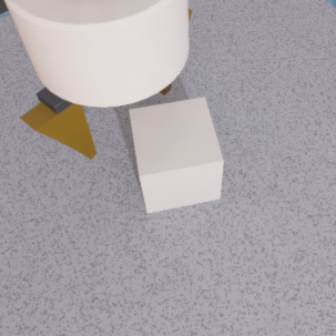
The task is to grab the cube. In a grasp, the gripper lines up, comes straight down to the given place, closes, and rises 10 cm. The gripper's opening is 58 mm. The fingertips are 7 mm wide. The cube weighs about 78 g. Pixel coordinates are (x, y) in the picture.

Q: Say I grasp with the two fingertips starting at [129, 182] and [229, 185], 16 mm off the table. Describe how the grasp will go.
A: It's held firmly, and lifts cleanly.
